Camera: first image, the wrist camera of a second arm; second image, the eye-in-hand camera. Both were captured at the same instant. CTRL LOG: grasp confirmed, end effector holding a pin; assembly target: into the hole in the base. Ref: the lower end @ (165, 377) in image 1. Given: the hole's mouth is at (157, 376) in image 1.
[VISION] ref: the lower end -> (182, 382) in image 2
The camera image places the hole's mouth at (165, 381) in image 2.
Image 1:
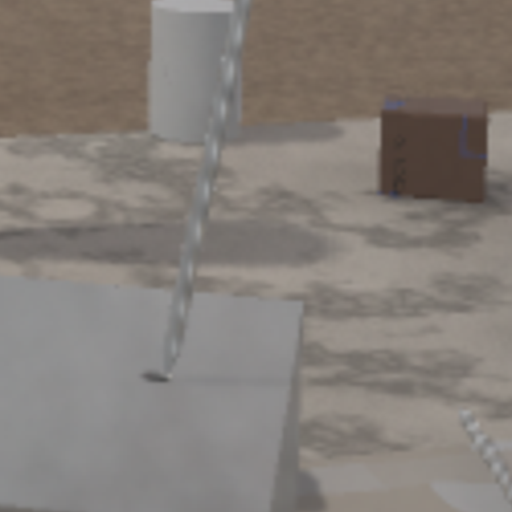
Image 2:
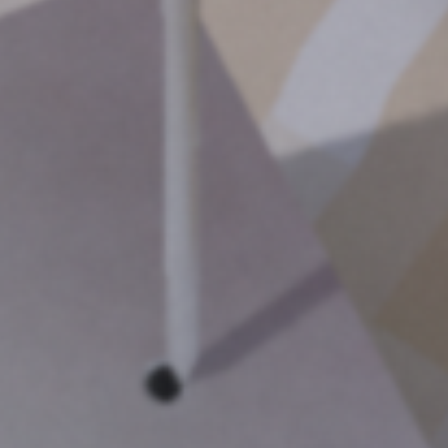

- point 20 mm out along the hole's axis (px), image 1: (162, 203)
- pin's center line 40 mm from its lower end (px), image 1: (237, 29)
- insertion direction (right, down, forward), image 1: [0.00, 0.99, 0.14]
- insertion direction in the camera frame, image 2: [-0.02, 0.26, 0.97]
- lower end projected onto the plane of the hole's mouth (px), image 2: (182, 383)
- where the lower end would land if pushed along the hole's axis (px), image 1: (165, 379)
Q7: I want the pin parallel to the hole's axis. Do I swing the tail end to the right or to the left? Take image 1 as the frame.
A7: left
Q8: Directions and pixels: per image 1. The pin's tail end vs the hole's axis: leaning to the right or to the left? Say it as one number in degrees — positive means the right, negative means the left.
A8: +10.0
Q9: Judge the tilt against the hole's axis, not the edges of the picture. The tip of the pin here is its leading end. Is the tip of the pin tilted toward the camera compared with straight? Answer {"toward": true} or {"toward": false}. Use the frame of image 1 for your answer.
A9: {"toward": true}
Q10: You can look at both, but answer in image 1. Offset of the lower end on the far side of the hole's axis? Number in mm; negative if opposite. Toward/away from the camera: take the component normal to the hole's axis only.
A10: -1
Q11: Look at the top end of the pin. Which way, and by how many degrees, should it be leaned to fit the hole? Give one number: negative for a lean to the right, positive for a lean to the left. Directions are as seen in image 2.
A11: -2.5°
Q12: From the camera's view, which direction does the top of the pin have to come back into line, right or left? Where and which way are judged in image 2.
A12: Right
